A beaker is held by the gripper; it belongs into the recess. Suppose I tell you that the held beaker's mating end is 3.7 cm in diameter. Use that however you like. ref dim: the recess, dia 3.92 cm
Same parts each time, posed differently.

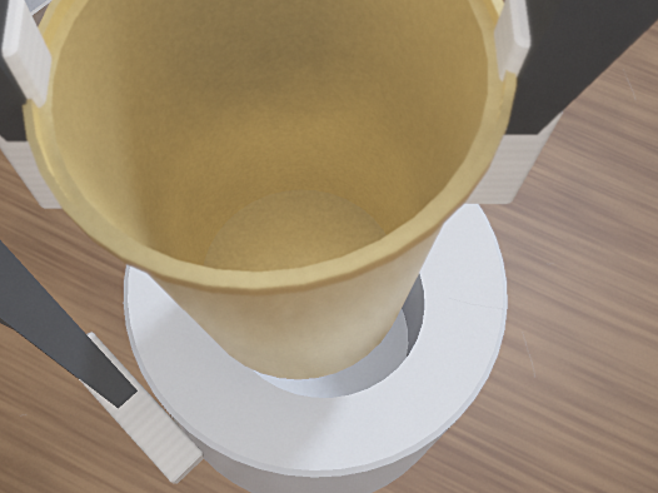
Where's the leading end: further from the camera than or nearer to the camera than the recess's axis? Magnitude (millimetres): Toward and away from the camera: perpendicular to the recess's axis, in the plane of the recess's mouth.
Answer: nearer, 1 mm
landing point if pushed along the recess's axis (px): (299,302)
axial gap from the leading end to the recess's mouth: 12 mm

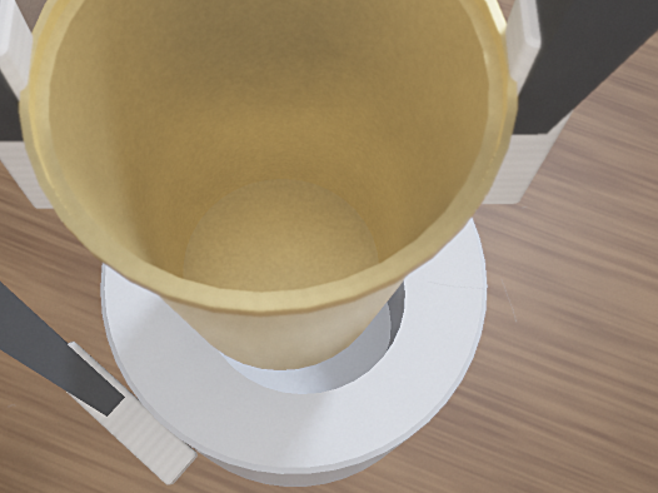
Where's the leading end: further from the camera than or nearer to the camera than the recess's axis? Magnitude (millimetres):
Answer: further, 1 mm
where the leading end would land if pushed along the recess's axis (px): (282,286)
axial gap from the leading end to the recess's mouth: 11 mm

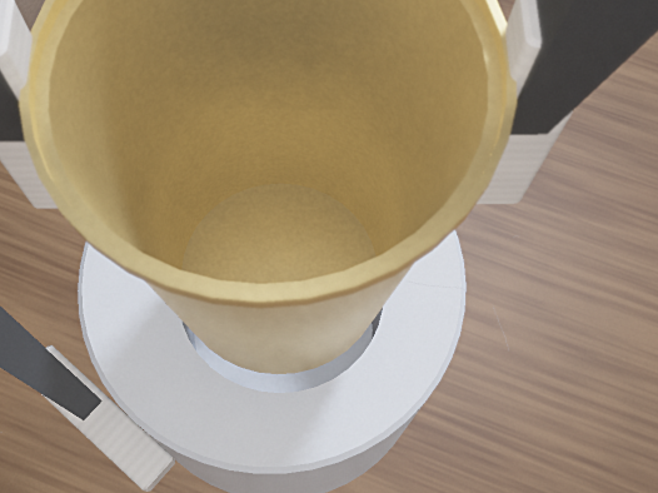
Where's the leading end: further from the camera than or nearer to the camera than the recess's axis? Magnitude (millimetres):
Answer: 0 mm
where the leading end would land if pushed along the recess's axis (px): (280,291)
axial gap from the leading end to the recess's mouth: 10 mm

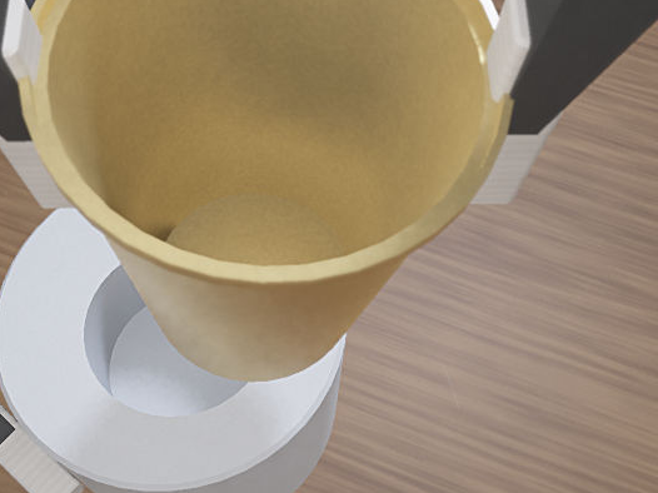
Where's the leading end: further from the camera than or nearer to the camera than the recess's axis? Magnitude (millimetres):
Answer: nearer, 6 mm
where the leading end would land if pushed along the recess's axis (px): (259,333)
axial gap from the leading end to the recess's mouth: 25 mm

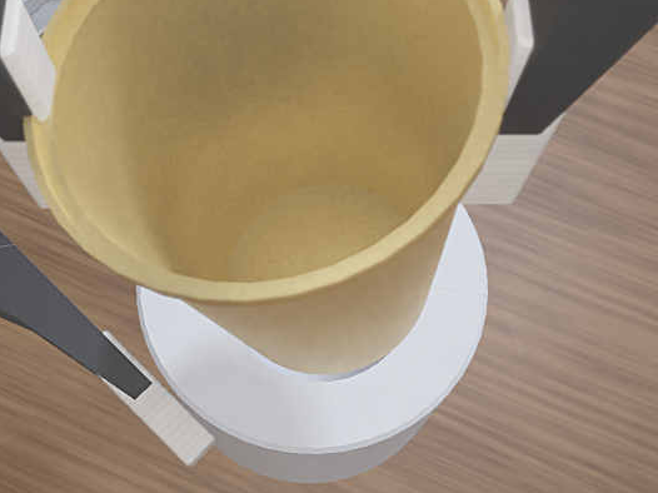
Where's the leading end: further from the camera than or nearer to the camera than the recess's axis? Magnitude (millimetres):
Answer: nearer, 6 mm
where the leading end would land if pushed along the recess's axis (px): (321,317)
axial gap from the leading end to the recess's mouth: 26 mm

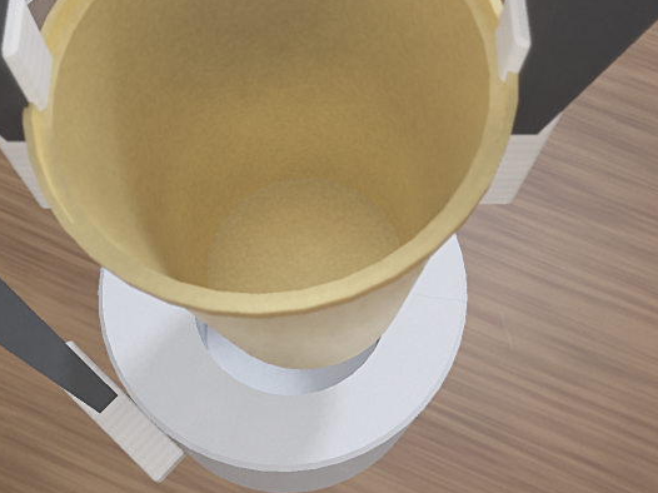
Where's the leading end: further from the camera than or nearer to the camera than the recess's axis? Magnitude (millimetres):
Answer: 0 mm
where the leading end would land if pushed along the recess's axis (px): (303,299)
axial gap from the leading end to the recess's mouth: 18 mm

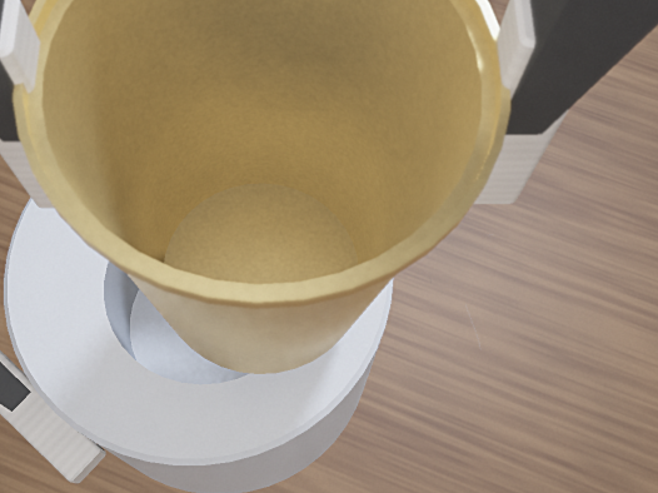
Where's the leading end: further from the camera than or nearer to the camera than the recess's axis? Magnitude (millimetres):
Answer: nearer, 3 mm
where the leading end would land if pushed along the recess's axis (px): (263,287)
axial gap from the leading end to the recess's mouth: 8 mm

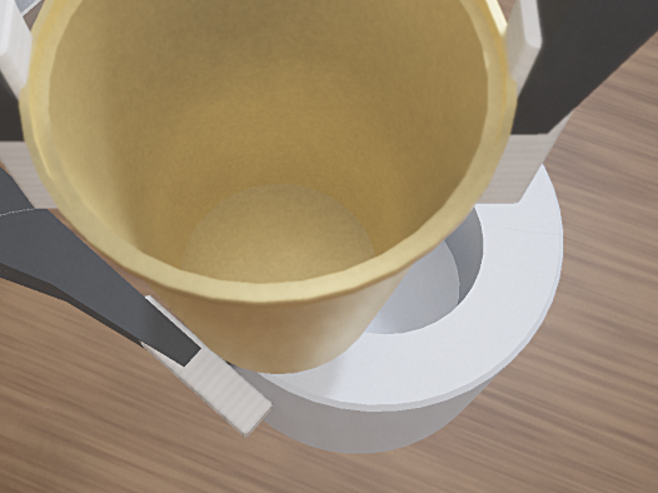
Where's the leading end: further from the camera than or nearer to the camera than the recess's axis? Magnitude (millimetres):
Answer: nearer, 13 mm
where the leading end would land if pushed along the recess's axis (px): (280,292)
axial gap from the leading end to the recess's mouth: 11 mm
